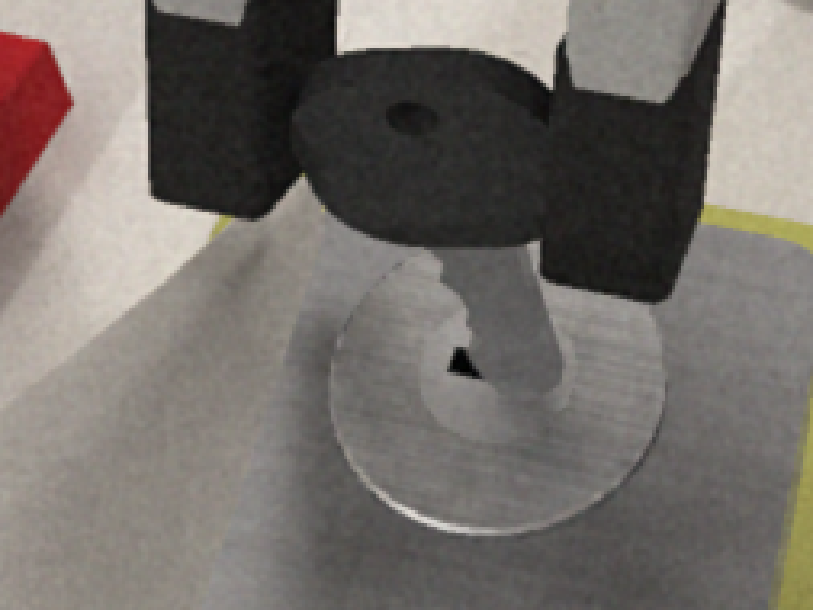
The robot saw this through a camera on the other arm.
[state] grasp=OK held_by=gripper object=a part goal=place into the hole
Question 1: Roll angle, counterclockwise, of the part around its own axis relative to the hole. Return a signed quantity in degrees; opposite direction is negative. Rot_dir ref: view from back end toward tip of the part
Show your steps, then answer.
Across its tip, its midline runs from [509, 388] to [536, 389]
Matched to the hole, that would run from [509, 387] to [535, 391]
So it's rolled about 8° counterclockwise
Answer: +8
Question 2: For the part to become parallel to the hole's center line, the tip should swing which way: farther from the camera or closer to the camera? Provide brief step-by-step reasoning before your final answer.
Tip at [522, 389]
30 mm back along its center line: [448, 188]
If it were straight, that would be at [498, 193]
The difference has a component of 14.4 px farther from the camera
At about 10.65 px/mm, that's 14.4 / 10.65 = 1.4 mm
Its back end leans asin(1.4 / 30) = 3° that way, so its tip points closer to the camera
Answer: farther
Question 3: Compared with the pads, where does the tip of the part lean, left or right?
right
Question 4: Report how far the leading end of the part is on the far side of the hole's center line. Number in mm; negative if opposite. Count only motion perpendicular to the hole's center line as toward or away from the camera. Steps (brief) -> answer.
Tip at [522, 389], hole at [497, 369]
Gap along the axis ≈ 0.7 mm
Pushed straight in, it lands at [523, 393]
Its miss has a component of 27.3 px closer to the camera
Scale that way ≈ 9.92 px/mm
Offset = 27.3 / 9.92 = 2.8 mm
Answer: -2.8
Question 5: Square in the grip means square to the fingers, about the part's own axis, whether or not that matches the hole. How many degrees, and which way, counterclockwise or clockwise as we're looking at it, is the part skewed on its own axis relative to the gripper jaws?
8 degrees counterclockwise
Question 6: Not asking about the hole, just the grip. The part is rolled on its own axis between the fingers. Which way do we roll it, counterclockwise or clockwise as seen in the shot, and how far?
Clockwise, 8°
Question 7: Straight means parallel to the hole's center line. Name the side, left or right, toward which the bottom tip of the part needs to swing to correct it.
left
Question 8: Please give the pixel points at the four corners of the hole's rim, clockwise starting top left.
[455, 345], [548, 366], [540, 393], [446, 372]
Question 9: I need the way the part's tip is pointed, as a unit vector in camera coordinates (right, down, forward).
[0.16, 0.70, 0.69]
